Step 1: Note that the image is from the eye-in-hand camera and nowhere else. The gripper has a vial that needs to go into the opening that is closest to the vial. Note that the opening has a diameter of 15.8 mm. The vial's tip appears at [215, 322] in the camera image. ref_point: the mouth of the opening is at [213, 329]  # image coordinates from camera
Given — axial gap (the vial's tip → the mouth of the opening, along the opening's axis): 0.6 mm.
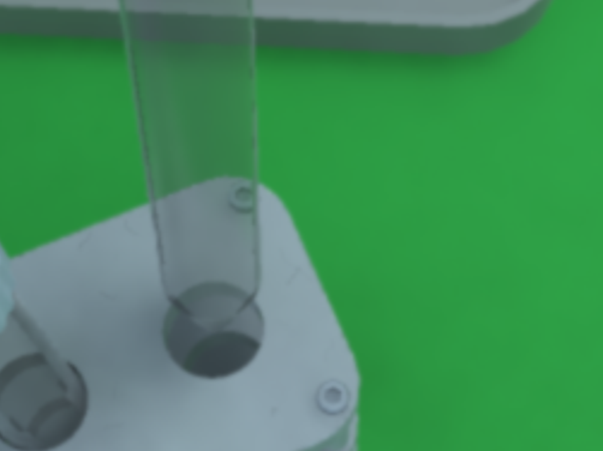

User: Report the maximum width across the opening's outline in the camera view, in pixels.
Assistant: 102 px
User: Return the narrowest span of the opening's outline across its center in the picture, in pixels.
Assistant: 96 px
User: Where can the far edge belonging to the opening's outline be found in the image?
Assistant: [198, 283]
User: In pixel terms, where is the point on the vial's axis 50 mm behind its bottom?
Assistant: [196, 111]
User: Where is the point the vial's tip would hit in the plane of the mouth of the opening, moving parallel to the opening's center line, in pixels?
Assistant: [216, 323]
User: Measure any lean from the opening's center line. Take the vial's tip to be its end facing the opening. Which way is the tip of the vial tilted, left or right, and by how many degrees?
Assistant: Left, 6 degrees
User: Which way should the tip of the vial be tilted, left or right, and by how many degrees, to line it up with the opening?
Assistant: Right, 6 degrees
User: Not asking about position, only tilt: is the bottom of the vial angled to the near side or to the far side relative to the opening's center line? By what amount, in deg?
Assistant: Near side, 12 deg
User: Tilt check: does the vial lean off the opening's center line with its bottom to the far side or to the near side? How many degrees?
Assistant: Near side, 12 deg
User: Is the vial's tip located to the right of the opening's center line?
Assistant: Yes
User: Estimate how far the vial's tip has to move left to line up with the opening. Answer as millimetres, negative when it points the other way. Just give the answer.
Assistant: 0.7
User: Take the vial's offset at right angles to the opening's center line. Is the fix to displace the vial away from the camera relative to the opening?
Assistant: No
